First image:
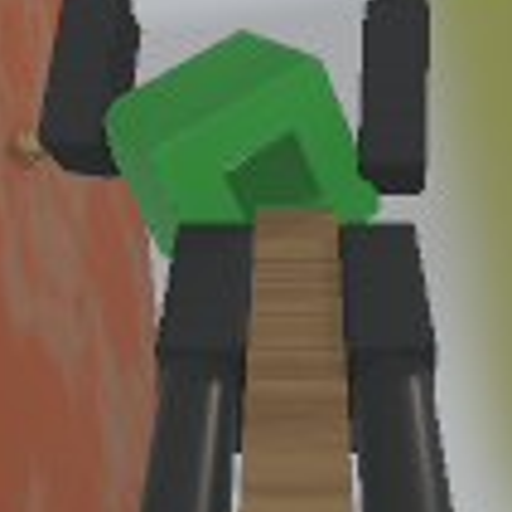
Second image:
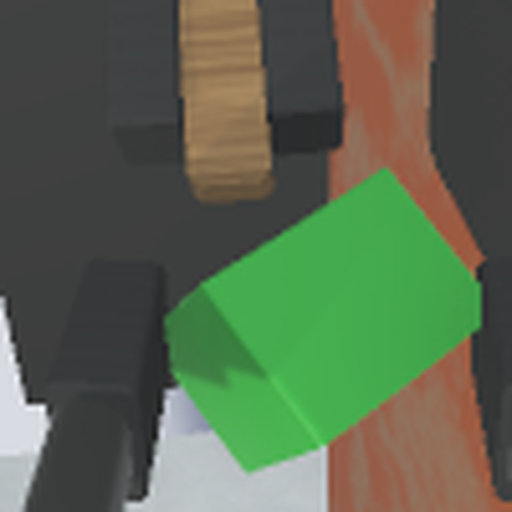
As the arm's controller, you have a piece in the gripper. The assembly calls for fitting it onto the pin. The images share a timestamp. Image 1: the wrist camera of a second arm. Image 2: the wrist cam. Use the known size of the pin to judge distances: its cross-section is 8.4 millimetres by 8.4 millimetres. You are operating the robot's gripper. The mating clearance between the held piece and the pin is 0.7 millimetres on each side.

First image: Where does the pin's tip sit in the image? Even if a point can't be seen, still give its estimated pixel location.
[296, 231]
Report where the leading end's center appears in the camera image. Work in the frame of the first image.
[274, 185]
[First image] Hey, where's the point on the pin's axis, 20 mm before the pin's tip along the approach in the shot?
[296, 146]
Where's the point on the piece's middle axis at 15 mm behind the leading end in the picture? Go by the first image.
[215, 150]
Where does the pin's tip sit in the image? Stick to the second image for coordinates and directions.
[232, 192]
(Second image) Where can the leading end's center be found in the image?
[261, 255]
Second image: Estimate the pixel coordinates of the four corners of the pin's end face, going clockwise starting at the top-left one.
[199, 186], [261, 181], [264, 198], [205, 203]
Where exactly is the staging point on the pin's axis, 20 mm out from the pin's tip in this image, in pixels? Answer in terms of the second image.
[247, 380]
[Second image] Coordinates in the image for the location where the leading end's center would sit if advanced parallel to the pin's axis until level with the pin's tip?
[255, 186]
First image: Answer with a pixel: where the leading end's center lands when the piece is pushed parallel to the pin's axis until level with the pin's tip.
[273, 219]
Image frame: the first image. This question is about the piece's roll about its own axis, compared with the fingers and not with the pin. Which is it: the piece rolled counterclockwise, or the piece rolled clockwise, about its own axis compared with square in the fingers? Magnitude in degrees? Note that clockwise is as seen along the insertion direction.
clockwise, 25°
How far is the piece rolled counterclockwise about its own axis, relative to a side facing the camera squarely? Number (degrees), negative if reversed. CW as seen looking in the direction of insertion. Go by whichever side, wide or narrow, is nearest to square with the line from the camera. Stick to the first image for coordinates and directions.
31
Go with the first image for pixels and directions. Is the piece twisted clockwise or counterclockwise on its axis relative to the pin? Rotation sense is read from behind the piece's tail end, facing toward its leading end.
clockwise
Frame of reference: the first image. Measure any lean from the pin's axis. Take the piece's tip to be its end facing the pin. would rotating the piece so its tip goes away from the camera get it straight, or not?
yes
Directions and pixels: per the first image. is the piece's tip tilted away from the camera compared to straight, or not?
no
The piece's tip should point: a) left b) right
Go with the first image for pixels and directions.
a
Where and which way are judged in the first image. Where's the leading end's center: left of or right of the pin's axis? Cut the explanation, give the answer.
left
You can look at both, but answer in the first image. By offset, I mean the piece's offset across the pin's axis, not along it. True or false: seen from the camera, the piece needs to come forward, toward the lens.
False
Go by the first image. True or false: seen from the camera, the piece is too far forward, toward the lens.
True
